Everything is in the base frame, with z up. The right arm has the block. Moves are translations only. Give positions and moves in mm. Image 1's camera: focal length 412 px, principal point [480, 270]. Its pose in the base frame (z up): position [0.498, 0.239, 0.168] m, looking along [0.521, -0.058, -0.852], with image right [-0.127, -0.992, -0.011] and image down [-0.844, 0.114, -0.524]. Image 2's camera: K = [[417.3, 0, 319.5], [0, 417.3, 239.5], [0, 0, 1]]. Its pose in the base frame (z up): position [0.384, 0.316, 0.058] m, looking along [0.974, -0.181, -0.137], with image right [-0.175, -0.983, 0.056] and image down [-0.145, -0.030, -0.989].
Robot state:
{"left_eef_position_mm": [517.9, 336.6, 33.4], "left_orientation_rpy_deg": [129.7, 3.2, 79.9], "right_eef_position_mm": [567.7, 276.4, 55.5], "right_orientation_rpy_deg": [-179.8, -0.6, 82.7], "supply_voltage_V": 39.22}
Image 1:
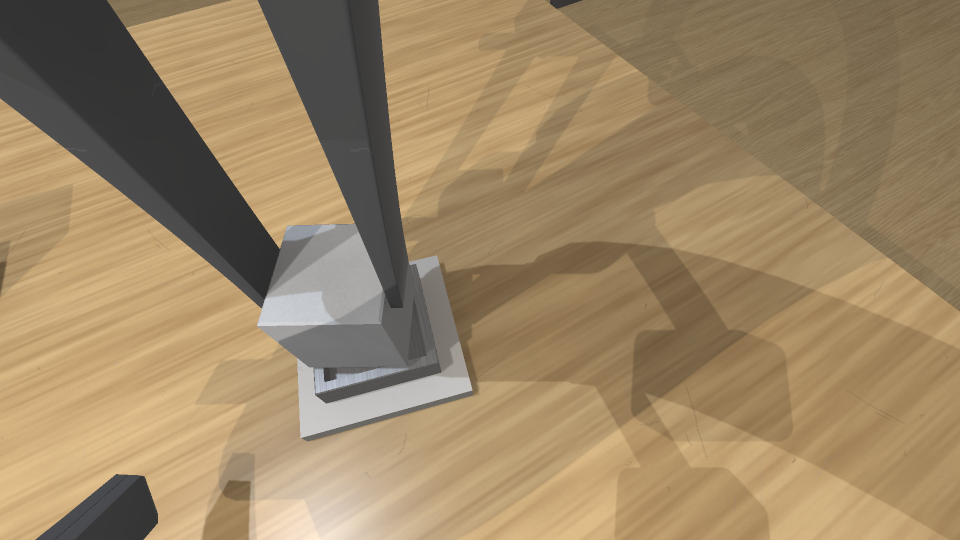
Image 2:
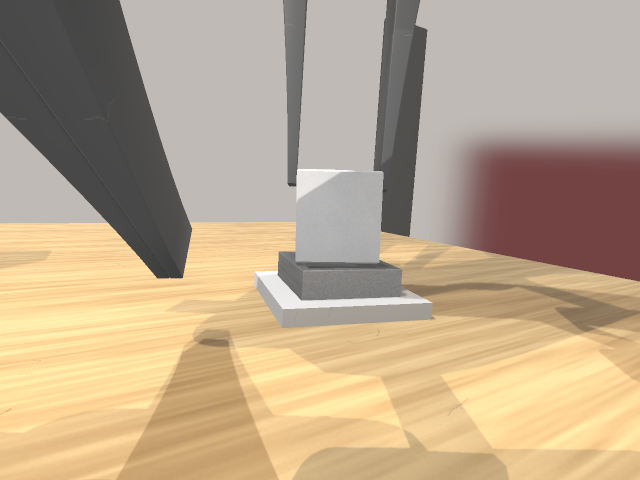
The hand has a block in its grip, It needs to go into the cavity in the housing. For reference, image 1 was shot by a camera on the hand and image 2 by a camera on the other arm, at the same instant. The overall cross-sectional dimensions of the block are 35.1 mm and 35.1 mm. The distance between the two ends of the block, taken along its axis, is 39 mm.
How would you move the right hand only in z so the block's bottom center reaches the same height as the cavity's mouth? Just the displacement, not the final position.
[0.0, 0.0, -1.7]

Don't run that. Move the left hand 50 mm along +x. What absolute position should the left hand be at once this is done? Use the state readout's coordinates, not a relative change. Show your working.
Now at [517.9, 336.6, 33.4]
Move by [50.0, 0.0, 0.0]
x: 517.9 + 50.0 = 567.9
y: 336.6 + 0.0 = 336.6
z: 33.4 + 0.0 = 33.4
Final answer: [567.9, 336.6, 33.4]
